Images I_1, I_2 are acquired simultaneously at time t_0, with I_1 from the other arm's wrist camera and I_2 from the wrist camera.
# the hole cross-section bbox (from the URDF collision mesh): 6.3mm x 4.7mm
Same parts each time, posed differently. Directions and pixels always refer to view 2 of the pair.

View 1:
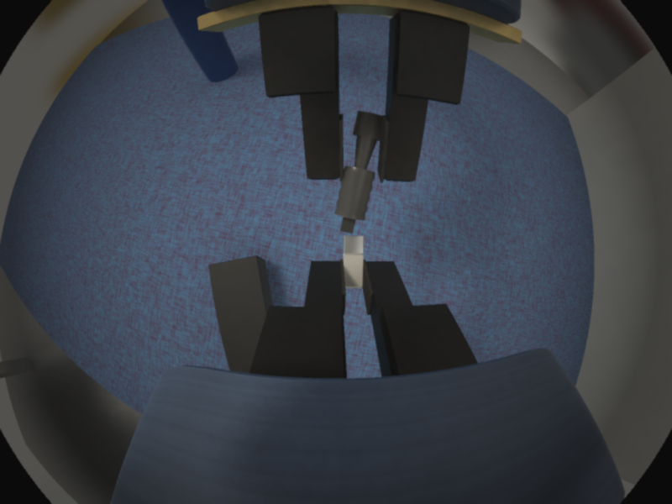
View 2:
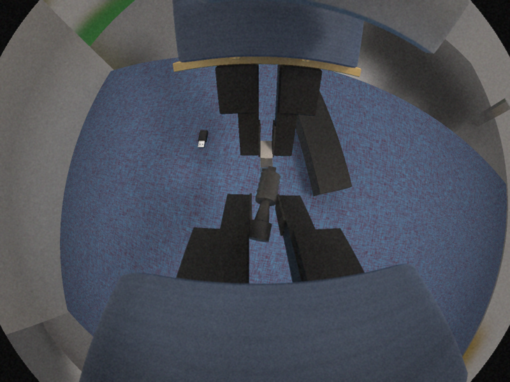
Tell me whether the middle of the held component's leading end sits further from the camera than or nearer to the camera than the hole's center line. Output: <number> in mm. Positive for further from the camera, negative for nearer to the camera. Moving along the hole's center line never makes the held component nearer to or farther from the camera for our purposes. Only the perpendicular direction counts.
-6

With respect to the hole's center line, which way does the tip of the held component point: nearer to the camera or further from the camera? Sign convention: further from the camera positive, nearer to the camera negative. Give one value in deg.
+15.5

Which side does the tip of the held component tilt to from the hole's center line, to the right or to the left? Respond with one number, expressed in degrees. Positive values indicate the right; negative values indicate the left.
+9.7

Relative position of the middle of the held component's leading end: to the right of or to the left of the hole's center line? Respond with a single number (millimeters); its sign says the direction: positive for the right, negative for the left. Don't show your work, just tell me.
+4

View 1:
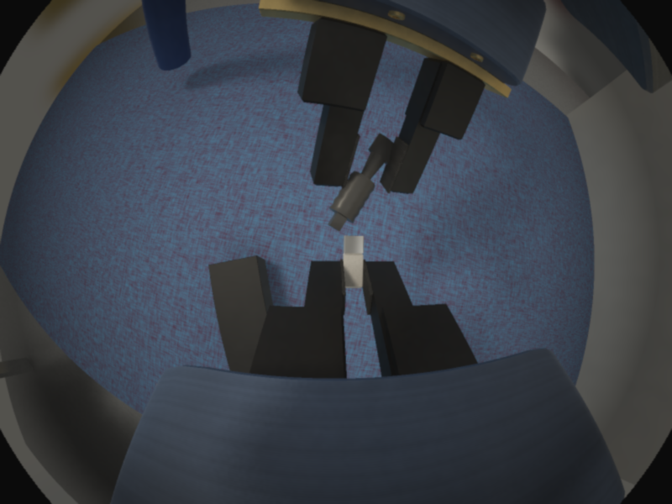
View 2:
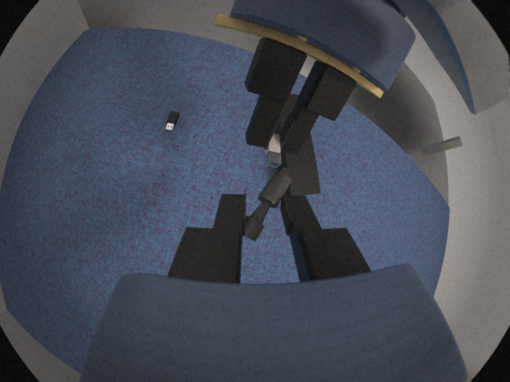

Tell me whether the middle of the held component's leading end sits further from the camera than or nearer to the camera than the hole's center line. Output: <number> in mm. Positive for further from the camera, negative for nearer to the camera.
+3

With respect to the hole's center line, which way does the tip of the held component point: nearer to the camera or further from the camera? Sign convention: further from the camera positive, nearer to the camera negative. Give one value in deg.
+13.6

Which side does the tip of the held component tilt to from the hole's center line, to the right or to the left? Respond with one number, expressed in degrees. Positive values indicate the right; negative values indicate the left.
+28.2

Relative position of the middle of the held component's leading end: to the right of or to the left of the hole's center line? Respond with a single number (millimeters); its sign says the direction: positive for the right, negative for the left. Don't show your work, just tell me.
+9

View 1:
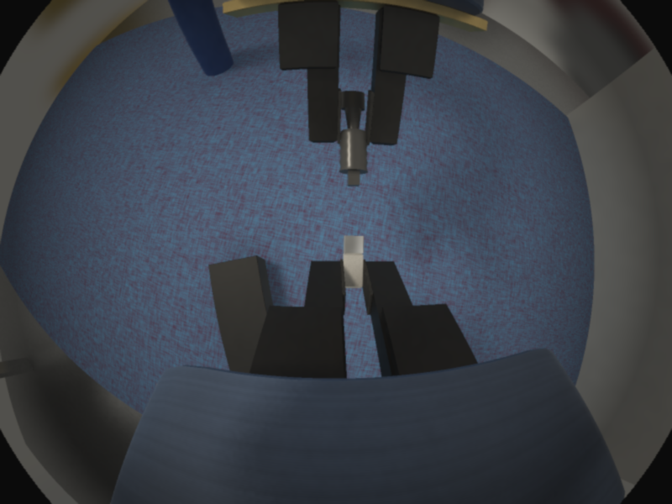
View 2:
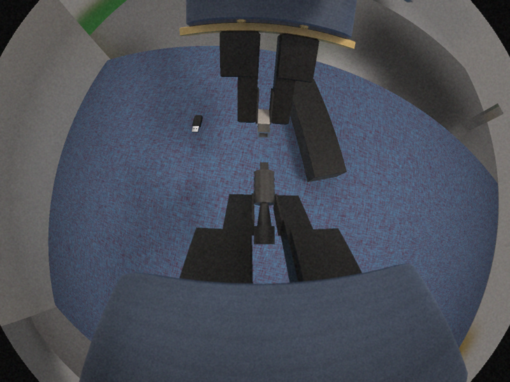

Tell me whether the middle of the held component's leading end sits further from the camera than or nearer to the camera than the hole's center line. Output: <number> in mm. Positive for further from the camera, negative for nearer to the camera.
0

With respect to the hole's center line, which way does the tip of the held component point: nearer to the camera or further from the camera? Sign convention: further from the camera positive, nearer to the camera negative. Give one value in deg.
0.0

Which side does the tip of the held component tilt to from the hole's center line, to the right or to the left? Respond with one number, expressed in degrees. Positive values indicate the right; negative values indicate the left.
0.0

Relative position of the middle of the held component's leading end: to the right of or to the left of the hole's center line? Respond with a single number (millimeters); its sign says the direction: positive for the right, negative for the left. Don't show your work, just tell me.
0

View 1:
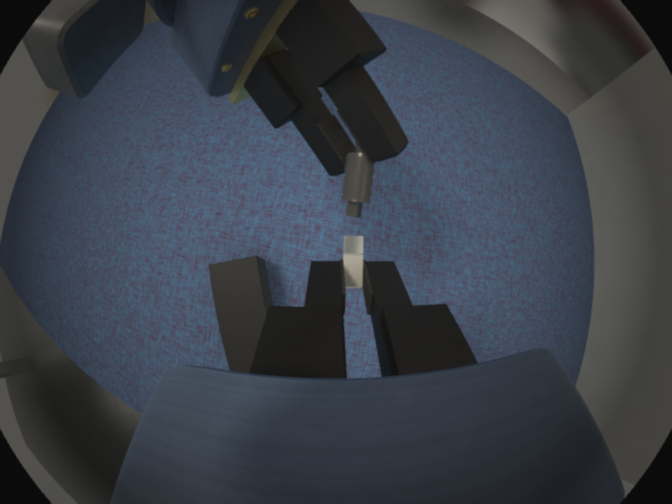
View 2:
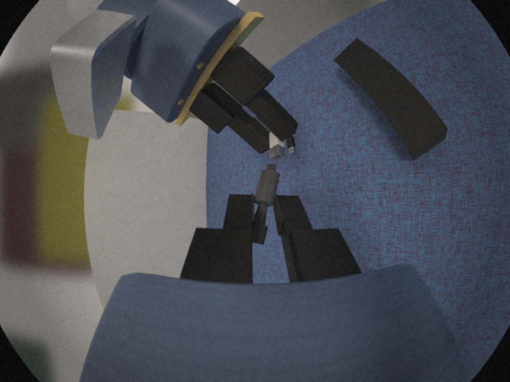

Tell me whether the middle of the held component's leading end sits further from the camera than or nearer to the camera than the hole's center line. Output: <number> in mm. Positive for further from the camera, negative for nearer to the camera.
-4

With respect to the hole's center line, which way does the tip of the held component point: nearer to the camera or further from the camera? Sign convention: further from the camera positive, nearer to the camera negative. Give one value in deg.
+2.7

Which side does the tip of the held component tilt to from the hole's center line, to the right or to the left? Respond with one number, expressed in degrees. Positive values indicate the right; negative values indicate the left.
+11.7

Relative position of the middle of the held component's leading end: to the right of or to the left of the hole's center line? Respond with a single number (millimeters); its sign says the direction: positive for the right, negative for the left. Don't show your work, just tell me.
-4
